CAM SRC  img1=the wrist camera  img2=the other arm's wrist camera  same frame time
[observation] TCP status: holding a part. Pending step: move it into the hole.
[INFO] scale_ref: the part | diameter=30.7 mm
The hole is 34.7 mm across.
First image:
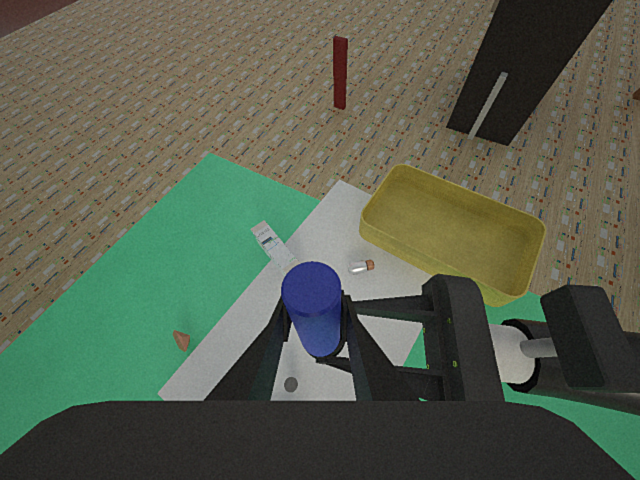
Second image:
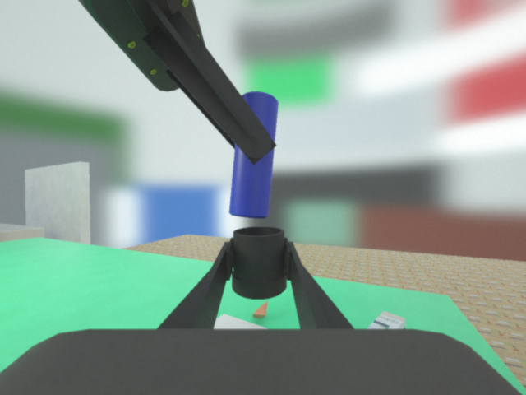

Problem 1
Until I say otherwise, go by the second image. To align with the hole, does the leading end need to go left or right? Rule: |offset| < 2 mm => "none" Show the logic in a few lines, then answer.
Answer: Leading end at [248, 216], hole at [258, 230]
Gap along the axis ≈ 11.2 mm
Pushed straight in, it lands at [248, 230]
Its miss has a component of 10.0 px left
Scale that way ≈ 1.29 px/mm
Offset = 10.0 / 1.29 = 7.8 mm
=> Right
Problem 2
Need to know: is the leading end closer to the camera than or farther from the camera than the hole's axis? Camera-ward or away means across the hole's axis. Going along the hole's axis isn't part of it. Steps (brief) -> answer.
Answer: Leading end at [248, 216], hole at [258, 230]
Gap along the axis ≈ 11.2 mm
Pushed straight in, it lands at [248, 230]
Its miss has a component of 0.5 px farther from the camera
Scale that way ≈ 0.24 px/mm
Offset = 0.5 / 0.24 = 2.1 mm
=> Farther
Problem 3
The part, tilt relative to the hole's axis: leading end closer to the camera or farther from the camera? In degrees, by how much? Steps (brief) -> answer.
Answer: If it were straight, the part would be seen about 83° from end-on
It's seen about 85° from end-on
Its rear end leans 85 - 83 = 2° farther from the camera, so its leading end points closer to the camera
=> 2 deg closer
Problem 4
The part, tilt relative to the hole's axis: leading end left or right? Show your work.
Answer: Leading end at [248, 216]
50 mm back along its center line: [254, 152]
If it were straight, that would be at [247, 151]
The difference has a component of 6.9 px right
At about 1.29 px/mm, that's 6.9 / 1.29 = 5.3 mm
Its rear end leans asin(5.3 / 50) = 6° that way, so its leading end points left
=> Left
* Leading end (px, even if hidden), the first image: [320, 335]
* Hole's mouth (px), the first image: [323, 328]
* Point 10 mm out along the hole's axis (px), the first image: [323, 326]
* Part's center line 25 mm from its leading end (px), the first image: [318, 326]
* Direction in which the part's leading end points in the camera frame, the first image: [0.05, 0.57, 0.82]
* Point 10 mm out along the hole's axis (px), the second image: [258, 217]
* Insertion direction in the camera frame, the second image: [0.01, 1.00, 0.04]
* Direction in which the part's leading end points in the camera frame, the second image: [-0.09, 1.00, -0.01]
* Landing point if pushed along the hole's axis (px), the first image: [320, 338]
